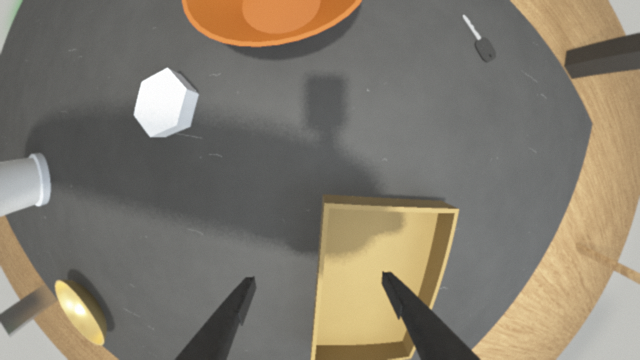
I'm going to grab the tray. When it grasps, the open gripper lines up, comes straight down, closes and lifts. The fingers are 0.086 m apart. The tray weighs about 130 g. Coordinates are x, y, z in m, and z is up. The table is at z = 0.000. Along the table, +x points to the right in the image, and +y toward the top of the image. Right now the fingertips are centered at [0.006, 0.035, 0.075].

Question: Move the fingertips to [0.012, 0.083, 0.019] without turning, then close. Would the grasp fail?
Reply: Yes.

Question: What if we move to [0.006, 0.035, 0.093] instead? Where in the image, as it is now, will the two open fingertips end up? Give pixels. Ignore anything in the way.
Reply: [249, 297] and [388, 291]

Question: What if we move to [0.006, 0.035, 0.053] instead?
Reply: [261, 266] and [374, 262]

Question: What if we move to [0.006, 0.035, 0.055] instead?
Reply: [261, 267] and [374, 263]

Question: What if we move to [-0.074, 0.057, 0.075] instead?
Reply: [152, 244] and [259, 250]
